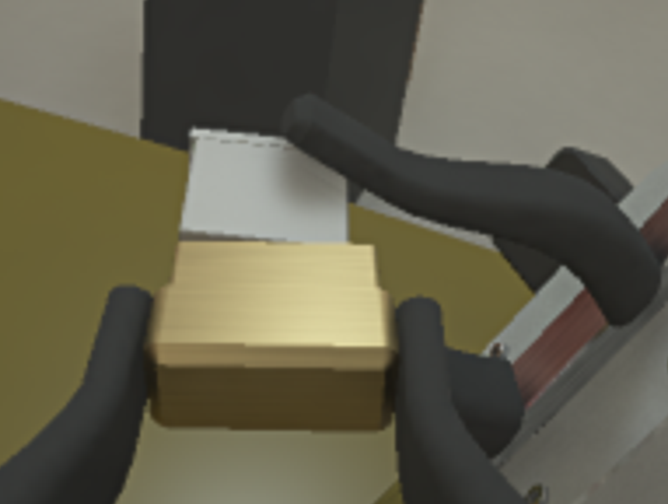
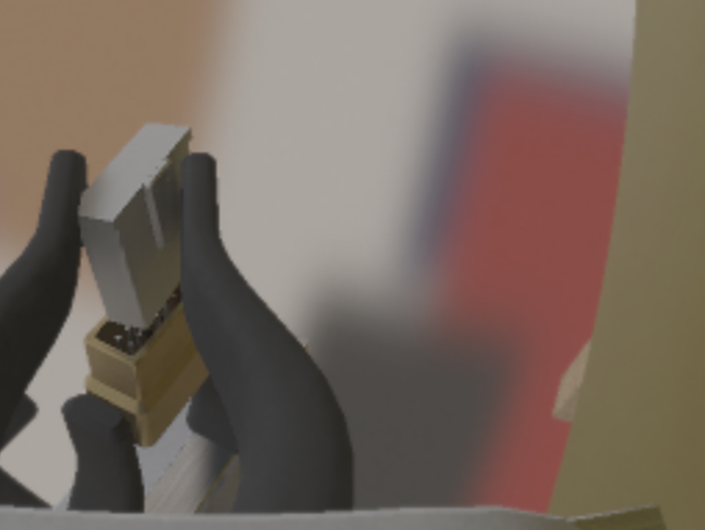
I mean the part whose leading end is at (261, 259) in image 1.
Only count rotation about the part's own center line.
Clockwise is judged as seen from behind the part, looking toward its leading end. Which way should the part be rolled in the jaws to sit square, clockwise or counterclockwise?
counterclockwise
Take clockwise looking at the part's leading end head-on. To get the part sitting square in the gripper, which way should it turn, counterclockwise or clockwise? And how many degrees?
clockwise, 27 degrees
